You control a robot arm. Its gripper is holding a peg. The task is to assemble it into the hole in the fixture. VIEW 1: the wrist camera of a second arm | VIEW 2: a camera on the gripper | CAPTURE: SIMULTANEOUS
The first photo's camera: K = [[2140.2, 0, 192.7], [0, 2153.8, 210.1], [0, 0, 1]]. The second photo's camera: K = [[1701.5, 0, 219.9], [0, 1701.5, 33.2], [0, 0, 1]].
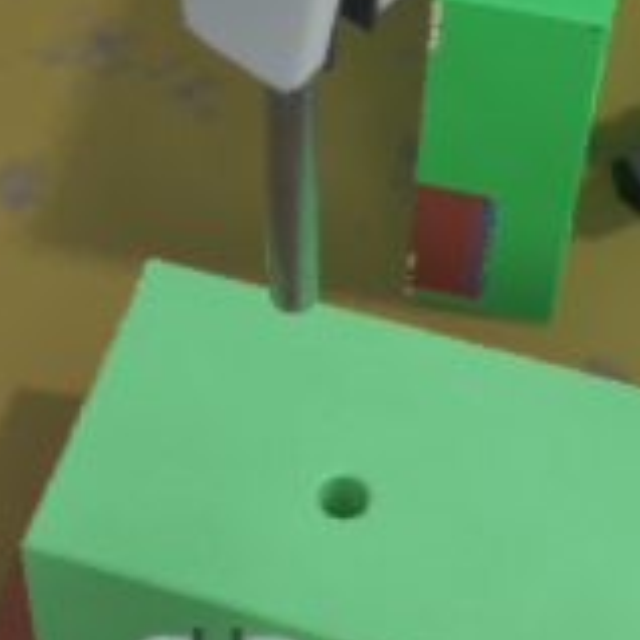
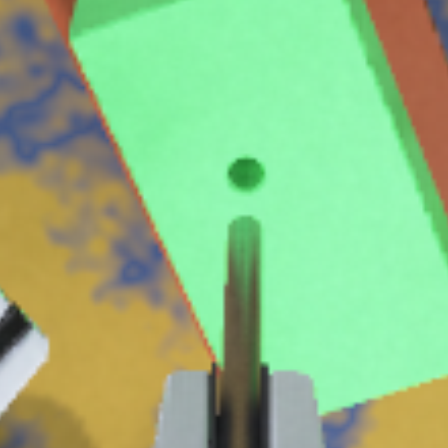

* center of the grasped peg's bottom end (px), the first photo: [293, 294]
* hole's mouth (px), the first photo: [343, 494]
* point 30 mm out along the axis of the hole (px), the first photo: [355, 320]
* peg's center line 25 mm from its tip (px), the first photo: [291, 114]
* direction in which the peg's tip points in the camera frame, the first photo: [0.04, 0.63, 0.77]
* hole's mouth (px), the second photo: [246, 175]
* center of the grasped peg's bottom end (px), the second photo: [245, 231]
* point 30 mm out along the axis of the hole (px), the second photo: [246, 285]
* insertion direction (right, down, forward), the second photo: [0.01, -0.40, 0.92]
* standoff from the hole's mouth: 28.1 mm
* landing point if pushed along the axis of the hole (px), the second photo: [245, 132]
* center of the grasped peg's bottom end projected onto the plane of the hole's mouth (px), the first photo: [288, 458]

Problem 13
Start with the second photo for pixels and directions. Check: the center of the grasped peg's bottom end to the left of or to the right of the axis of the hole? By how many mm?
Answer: left, 0.2 mm

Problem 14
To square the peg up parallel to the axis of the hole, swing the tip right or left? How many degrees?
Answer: left, 1 degree

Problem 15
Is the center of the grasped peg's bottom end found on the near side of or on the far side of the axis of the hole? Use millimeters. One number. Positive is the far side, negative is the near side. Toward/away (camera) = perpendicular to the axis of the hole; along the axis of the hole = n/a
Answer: -6.9

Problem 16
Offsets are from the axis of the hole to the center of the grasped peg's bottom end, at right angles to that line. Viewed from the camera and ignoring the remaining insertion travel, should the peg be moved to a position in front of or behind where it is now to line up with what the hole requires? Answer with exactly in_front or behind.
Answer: behind

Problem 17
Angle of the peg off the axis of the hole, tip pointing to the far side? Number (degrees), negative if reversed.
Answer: +1
